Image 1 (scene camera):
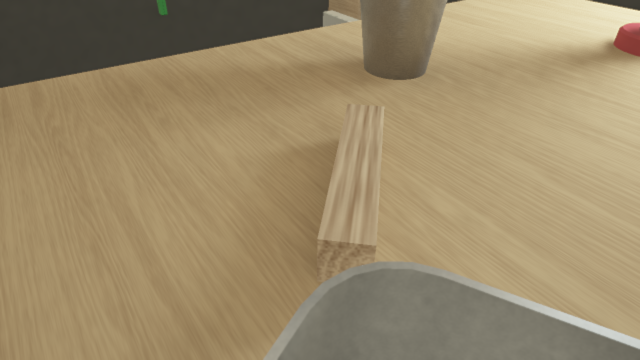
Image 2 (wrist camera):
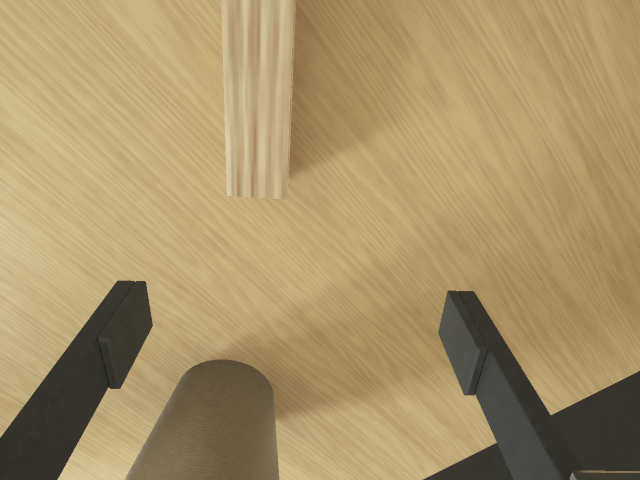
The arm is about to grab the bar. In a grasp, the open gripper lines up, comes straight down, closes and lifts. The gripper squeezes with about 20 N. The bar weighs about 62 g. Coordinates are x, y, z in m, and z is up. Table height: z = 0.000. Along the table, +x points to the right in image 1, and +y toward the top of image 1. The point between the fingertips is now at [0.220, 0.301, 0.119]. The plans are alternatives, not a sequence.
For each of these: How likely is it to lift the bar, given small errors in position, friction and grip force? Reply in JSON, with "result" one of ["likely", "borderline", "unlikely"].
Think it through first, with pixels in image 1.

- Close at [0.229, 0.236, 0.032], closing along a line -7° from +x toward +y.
Open fingertips: [295, 147] and [419, 157]
Their height above the table: 0.032 m
Way in: clear.
Between the pads: nothing. They close 0.004 m short of it.
Answer: {"result": "unlikely"}

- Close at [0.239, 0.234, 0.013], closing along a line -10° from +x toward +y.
Open fingertips: [313, 174] and [433, 188]
Their height above the table: 0.013 m
Way in: clear.
The fingers overlap it by 0.015 m from their tips.
Width at the pads: 0.025 m
Once gripped, the pads press on it head-on.
Weight: about 62 g
Center of mass: [357, 177], 0.001 m horizontally from the middle of where it's gripped
The pads can hold that.
Answer: {"result": "likely"}

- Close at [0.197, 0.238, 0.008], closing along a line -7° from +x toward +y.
Open fingertips: [244, 179] and [360, 188]
Their height above the table: 0.008 m
Way in: a finger hits the bar at [366, 156].
Answer: {"result": "unlikely"}

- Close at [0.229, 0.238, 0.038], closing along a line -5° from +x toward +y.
Open fingertips: [294, 137] and [420, 144]
Their height above the table: 0.038 m
Way in: clear.
Between the pads: nothing. They close 0.011 m short of it.
Answer: {"result": "unlikely"}

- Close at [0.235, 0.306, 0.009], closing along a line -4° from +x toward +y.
Open fingertips: [308, 126] and [405, 130]
Their height above the table: 0.009 m
Way in: clear.
The fingers overlap it by 0.019 m from their tips.
Width at the pads: 0.025 m
Once gripped, the pads press on it head-on.
Weight: about 62 g
Center of mass: [357, 177], 0.069 m horizontally from the middle of where it's gripped
The pads can hold that.
Answer: {"result": "likely"}
